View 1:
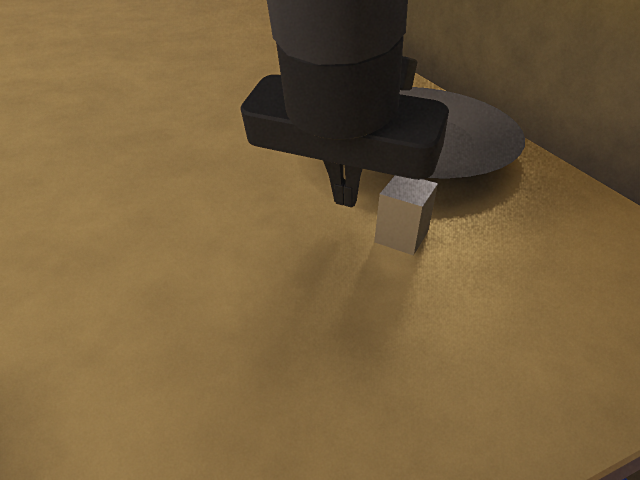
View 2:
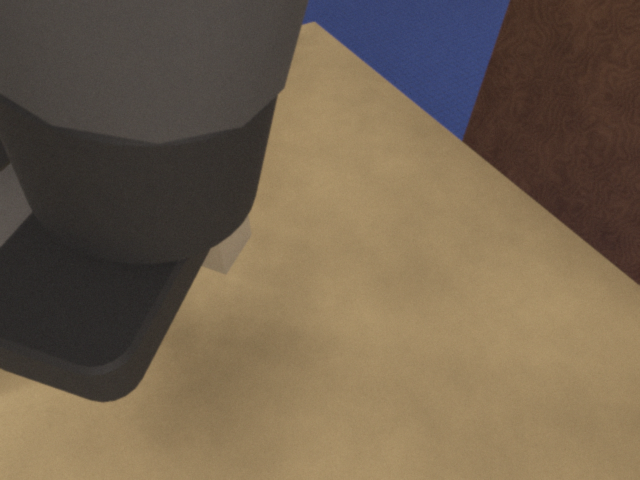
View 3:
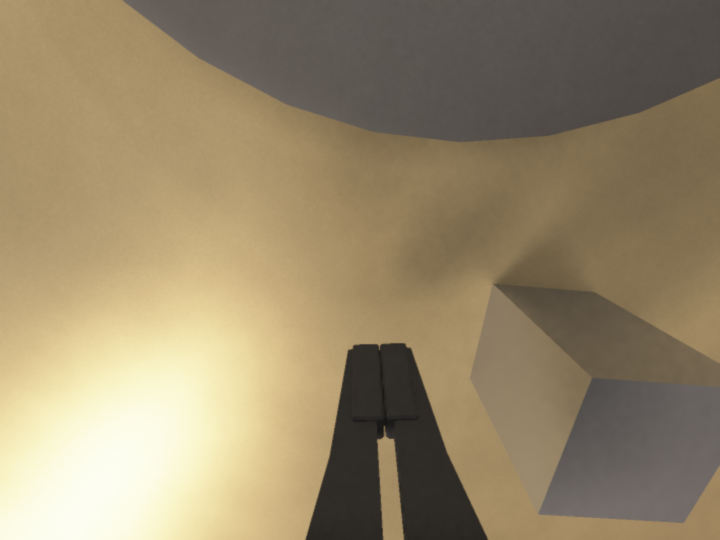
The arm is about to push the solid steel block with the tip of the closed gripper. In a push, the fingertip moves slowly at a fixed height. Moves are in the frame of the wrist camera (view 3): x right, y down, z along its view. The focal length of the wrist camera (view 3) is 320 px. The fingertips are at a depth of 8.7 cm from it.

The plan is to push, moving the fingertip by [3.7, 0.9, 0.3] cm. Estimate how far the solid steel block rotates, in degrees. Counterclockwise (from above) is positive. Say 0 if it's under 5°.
32

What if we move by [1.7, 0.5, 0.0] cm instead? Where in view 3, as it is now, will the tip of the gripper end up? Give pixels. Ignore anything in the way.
[440, 371]
